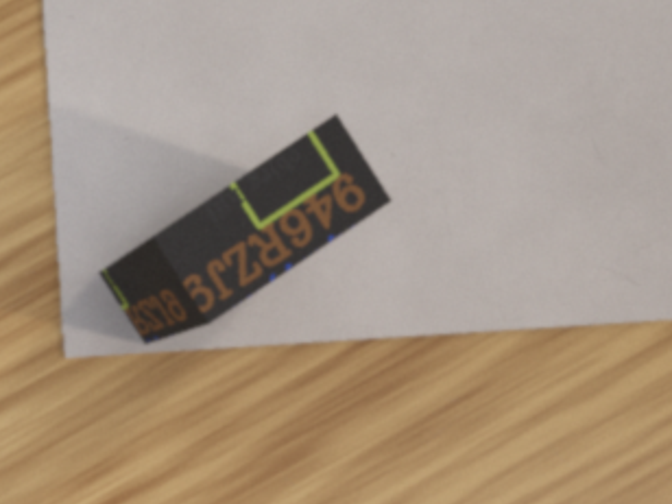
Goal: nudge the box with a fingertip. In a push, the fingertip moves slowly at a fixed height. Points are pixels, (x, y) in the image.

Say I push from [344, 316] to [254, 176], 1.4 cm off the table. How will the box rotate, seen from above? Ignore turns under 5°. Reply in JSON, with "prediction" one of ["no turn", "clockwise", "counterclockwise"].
{"prediction": "counterclockwise"}

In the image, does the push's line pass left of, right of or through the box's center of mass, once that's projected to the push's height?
Right of it

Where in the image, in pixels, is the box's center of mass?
[231, 240]

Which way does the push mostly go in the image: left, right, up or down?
up
